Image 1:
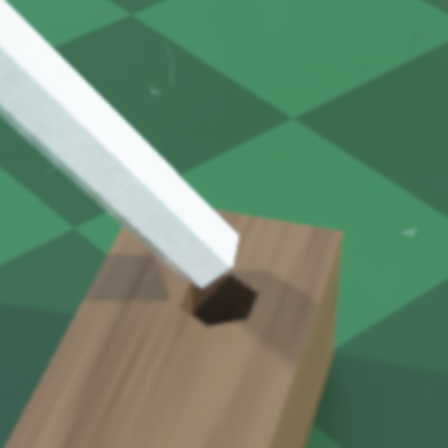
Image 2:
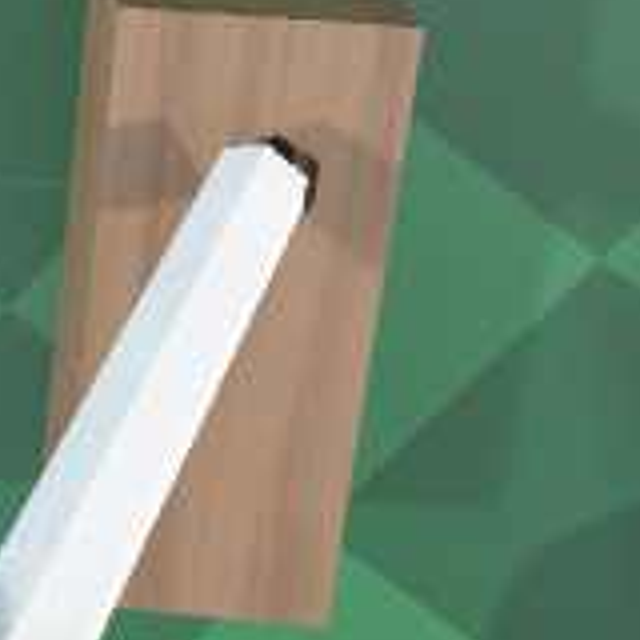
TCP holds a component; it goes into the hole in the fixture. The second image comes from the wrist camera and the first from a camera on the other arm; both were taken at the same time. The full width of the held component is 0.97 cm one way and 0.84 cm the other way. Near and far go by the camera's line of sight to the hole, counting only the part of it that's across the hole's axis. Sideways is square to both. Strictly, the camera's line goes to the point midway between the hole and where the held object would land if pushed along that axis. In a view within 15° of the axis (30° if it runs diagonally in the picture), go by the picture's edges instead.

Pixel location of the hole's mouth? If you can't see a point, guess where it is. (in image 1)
(219, 299)
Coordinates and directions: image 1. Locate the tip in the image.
(208, 256)
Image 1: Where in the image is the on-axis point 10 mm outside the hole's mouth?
(217, 240)
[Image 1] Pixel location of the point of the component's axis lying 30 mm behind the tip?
(63, 119)
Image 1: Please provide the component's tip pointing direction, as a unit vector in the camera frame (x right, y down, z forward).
[0.54, 0.41, 0.74]
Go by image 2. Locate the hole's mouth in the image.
(270, 183)
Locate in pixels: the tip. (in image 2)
(262, 179)
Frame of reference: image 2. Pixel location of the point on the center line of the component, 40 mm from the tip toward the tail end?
(97, 500)
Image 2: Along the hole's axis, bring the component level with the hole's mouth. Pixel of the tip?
(252, 157)
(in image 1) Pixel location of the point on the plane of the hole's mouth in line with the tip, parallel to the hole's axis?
(209, 283)
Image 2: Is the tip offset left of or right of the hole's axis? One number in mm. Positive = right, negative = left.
-0.6
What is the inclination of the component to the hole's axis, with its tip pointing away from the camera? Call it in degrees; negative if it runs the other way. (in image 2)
-4.4
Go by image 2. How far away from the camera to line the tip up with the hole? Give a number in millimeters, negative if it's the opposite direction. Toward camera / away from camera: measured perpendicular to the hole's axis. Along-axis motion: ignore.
3.4
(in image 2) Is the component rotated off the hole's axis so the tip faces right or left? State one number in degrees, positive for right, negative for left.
34.2
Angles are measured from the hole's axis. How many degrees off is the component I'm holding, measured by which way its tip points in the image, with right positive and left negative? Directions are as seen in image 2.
34.2°
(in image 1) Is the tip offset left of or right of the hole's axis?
left
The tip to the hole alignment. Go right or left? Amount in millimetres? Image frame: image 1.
right, 1.2 mm
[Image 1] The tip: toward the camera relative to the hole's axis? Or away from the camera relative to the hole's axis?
away
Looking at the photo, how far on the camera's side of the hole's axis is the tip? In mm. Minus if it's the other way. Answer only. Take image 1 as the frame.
-3.3
